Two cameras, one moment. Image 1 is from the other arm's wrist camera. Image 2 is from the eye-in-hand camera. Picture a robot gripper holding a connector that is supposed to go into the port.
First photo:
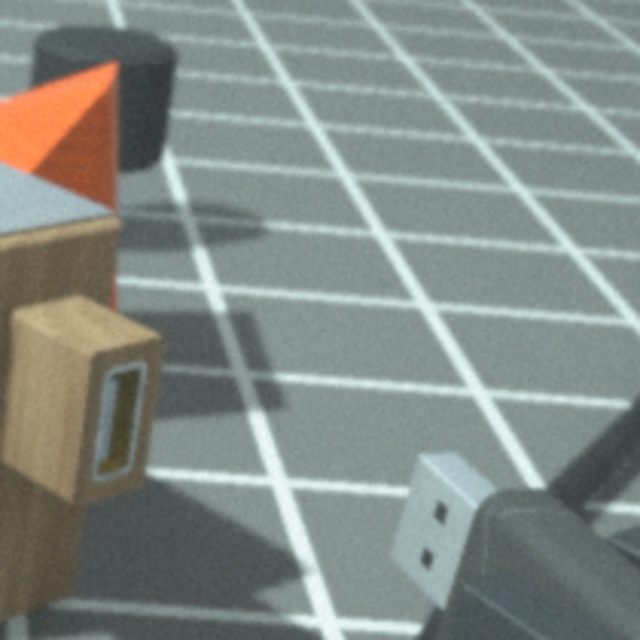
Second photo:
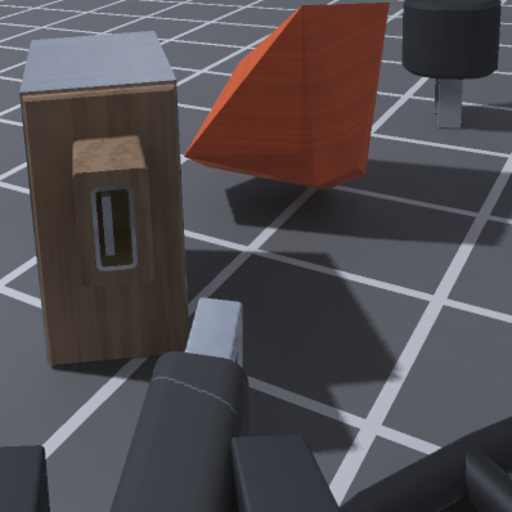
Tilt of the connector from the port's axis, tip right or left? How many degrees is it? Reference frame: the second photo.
19° right

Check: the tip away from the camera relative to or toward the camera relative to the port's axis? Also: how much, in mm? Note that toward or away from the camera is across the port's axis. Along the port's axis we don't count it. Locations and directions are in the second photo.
1.4 mm toward

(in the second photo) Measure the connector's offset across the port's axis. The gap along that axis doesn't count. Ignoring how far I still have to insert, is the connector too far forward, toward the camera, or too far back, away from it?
It's too far forward.

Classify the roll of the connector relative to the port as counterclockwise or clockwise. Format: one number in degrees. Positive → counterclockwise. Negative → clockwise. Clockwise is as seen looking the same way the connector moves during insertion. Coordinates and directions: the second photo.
-1

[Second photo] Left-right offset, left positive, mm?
-10.1 mm

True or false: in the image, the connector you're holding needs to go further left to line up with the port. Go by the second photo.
True

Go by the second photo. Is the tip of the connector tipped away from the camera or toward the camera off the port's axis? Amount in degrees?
2° toward

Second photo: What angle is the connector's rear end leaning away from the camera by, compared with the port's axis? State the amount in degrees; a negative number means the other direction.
2

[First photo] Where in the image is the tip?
(422, 504)

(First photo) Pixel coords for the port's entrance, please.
(118, 421)

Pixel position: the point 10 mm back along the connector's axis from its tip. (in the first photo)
(477, 557)

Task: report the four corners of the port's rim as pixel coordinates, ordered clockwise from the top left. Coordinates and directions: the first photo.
(109, 374), (141, 366), (127, 467), (95, 477)

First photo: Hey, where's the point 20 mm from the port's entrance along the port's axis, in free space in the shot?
(251, 495)

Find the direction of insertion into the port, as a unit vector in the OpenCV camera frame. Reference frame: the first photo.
[-0.63, -0.39, 0.67]

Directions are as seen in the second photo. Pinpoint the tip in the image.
(221, 346)

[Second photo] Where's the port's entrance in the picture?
(114, 228)

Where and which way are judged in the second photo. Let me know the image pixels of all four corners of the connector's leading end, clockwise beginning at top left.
(199, 295), (242, 300), (242, 395), (201, 388)

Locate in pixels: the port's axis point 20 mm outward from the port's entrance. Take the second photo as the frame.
(122, 303)

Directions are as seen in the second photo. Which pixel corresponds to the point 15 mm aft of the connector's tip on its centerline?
(198, 458)

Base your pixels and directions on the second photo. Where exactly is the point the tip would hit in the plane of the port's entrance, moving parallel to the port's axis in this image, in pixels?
(179, 206)

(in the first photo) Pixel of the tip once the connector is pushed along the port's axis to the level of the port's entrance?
(185, 383)
